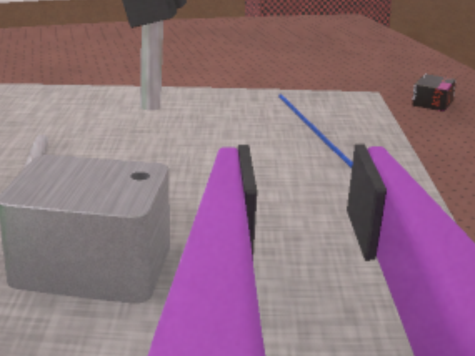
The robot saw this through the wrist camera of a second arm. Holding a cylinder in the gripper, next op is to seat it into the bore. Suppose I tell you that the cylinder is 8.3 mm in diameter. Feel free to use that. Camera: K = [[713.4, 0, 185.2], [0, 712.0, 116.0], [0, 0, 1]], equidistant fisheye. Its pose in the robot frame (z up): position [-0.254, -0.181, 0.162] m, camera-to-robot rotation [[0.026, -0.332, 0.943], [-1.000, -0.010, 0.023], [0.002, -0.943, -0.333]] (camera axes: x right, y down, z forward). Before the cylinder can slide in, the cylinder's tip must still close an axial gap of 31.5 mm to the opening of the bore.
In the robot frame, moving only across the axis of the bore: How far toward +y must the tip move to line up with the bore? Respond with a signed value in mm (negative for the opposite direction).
5.0
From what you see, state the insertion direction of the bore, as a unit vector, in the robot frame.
[0.00, 0.00, -1.00]
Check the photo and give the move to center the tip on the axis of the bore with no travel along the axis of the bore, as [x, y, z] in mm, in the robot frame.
[2.5, 5.0, 0.0]
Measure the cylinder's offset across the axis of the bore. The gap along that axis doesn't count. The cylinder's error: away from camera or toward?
Toward the camera.
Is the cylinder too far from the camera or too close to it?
Too close to the camera, by 3.0 mm.
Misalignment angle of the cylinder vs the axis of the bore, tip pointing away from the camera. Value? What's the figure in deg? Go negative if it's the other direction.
3
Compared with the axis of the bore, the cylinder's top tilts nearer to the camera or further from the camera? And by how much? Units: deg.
Nearer, 3°
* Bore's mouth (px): [140, 176]
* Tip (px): [150, 106]
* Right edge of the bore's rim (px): [150, 175]
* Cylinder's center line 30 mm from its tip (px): [152, 34]
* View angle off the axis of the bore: 66°
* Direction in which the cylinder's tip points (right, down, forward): [-0.04, 0.93, 0.38]
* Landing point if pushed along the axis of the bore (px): [151, 178]
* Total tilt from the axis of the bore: 3°
